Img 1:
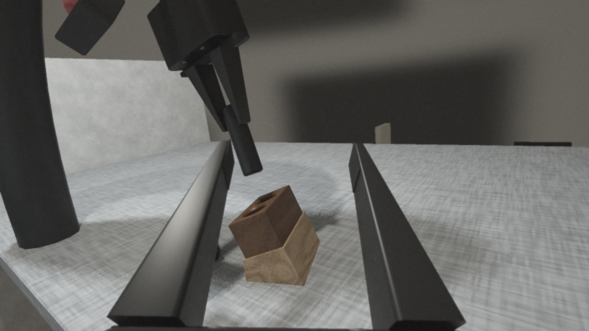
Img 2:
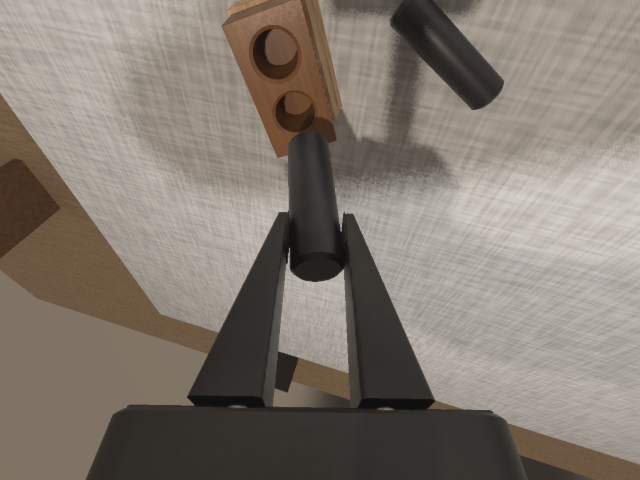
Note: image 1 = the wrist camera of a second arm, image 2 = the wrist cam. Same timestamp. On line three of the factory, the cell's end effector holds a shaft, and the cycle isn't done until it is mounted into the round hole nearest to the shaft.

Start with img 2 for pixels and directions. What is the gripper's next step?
Swing the shaft's tail end 11° toward the camera, pivoting on its leading end. Move the shaft 6.8 mm left and 7.1 mm toward the camera. Then guide it straight in.
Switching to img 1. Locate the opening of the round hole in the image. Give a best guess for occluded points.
(266, 198)
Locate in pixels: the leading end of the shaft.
(253, 173)
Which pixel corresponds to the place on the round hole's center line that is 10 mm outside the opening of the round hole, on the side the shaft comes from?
(262, 190)
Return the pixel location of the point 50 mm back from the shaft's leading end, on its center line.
(239, 132)
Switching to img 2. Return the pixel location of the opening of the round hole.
(295, 114)
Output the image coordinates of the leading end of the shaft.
(308, 147)
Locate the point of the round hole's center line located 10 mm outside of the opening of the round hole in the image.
(295, 121)
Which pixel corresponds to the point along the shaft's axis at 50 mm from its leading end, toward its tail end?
(313, 213)
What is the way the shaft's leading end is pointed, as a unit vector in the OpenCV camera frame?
[-0.07, -0.82, 0.57]
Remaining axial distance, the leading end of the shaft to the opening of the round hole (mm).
30.0 mm
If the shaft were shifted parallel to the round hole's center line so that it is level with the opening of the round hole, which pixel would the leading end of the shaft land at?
(306, 125)
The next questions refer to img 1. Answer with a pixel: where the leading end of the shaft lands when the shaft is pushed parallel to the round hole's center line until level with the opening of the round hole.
(265, 196)
